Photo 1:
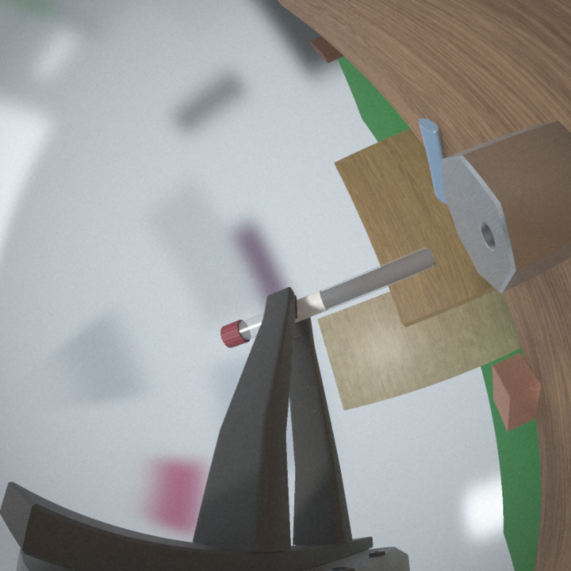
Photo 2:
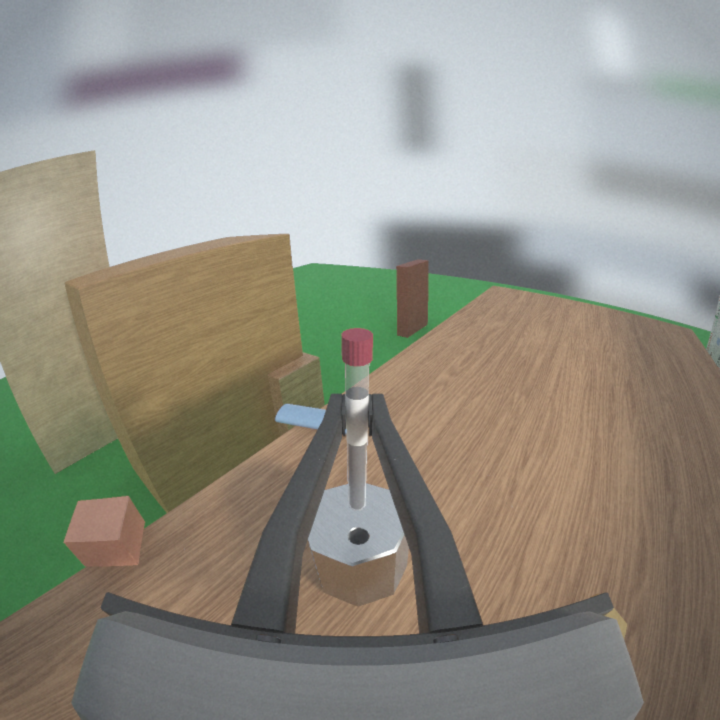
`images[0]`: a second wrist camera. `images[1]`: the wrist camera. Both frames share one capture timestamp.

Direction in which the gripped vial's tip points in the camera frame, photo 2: [-0.01, 0.87, 0.50]
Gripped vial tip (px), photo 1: (431, 256)
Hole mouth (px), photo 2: (358, 535)
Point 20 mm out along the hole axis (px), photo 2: (356, 516)

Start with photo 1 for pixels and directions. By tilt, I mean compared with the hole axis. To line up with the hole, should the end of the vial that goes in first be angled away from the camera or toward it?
toward

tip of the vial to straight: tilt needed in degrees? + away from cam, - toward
-5.0°
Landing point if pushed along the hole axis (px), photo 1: (485, 232)
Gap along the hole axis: 27.7 mm
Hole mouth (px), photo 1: (487, 235)
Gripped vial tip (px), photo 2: (357, 505)
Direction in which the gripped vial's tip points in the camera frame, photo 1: [0.88, -0.37, -0.28]
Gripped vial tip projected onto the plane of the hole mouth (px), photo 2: (359, 533)
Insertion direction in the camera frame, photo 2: [0.05, 0.90, 0.44]

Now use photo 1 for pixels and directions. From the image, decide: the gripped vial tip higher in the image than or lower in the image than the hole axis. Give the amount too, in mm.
Higher, 1.5 mm

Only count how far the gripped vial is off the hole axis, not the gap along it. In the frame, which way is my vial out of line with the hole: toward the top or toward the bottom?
top
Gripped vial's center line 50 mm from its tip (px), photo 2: (357, 440)
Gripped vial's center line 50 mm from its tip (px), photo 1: (325, 299)

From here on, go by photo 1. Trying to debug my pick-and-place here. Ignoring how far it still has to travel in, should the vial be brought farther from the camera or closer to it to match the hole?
Closer

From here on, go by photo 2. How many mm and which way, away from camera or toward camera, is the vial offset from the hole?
1.9 mm away from the camera.

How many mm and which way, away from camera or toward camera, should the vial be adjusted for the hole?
1.9 mm toward the camera.
